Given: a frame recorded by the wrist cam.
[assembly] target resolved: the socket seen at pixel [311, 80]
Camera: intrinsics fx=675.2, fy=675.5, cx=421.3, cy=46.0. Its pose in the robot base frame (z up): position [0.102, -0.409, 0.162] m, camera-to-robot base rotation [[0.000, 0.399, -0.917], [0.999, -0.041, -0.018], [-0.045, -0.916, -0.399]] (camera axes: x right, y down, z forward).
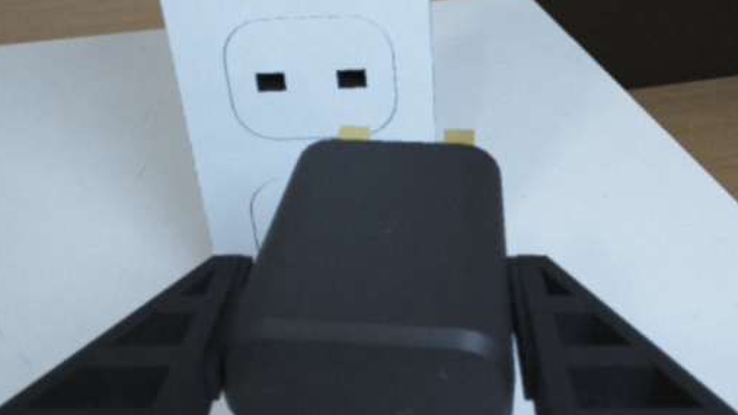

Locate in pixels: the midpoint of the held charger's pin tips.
(407, 134)
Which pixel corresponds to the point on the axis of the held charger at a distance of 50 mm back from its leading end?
(377, 313)
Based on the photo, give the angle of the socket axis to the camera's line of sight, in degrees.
28°
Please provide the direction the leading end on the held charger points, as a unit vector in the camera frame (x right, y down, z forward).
[0.07, -0.40, 0.91]
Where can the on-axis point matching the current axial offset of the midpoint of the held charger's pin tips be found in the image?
(283, 162)
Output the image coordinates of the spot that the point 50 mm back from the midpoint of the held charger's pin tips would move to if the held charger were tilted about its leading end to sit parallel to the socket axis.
(400, 312)
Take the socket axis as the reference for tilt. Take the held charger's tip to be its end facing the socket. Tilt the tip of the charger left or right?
Left
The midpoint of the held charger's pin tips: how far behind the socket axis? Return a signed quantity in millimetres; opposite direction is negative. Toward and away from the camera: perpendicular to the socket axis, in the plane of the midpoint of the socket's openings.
-12.4
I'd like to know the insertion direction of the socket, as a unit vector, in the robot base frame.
[-1.00, 0.00, 0.00]
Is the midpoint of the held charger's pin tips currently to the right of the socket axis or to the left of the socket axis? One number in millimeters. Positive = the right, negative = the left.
+24.9
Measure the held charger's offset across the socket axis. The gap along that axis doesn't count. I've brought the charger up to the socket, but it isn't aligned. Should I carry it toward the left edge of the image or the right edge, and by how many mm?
The left edge, 24.9 mm
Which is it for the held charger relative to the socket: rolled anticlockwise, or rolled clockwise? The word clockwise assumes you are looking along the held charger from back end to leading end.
clockwise
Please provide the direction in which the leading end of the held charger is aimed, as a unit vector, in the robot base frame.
[-1.00, 0.07, 0.00]
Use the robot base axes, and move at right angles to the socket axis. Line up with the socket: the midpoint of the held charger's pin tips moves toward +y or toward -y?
-y
